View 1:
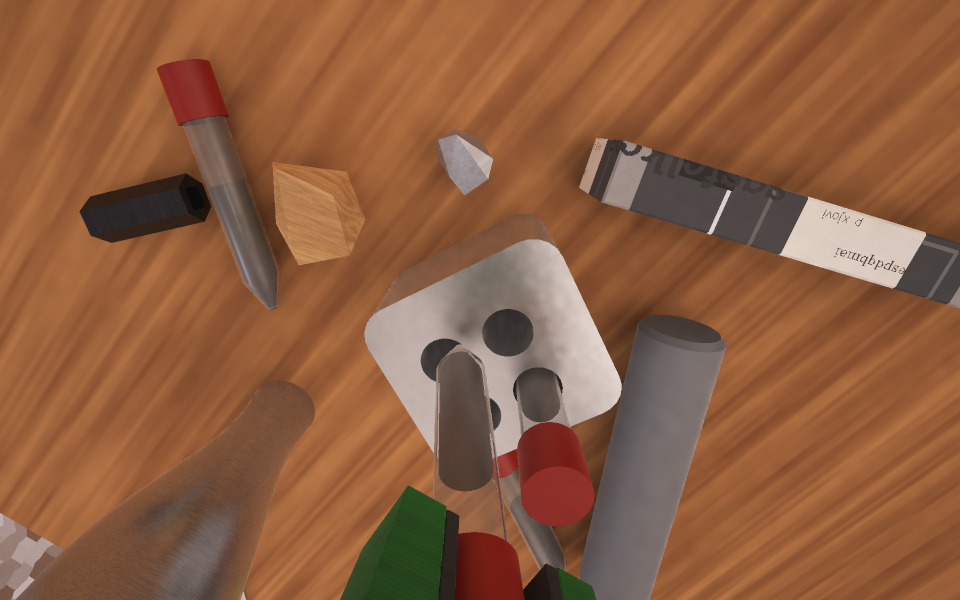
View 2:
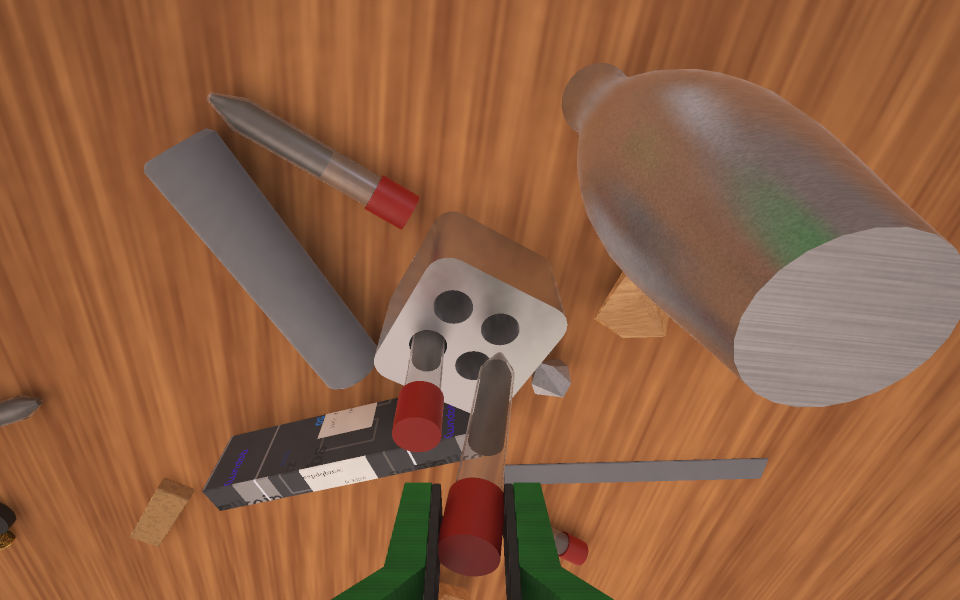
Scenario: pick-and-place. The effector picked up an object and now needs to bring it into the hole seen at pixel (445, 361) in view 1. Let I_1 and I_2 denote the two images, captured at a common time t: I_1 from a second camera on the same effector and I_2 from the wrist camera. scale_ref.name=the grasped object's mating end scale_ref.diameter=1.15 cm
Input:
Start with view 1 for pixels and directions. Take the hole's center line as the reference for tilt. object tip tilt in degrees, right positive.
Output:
-6
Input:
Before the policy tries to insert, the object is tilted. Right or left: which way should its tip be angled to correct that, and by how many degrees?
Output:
Right, 6 degrees
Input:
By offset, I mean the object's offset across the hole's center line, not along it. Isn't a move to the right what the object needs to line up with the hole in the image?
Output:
No
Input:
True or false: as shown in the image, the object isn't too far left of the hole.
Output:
True
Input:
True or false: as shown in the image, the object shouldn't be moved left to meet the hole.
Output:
False
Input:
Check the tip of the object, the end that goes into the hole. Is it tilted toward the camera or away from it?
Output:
Toward the camera
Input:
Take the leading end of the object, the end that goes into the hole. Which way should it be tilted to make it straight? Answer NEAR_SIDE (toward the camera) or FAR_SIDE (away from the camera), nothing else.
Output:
FAR_SIDE
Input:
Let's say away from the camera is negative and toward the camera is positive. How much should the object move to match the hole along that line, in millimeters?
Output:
-6.5 mm
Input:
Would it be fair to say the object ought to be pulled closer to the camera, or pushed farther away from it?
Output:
pushed
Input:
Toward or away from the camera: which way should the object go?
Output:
Away from the camera
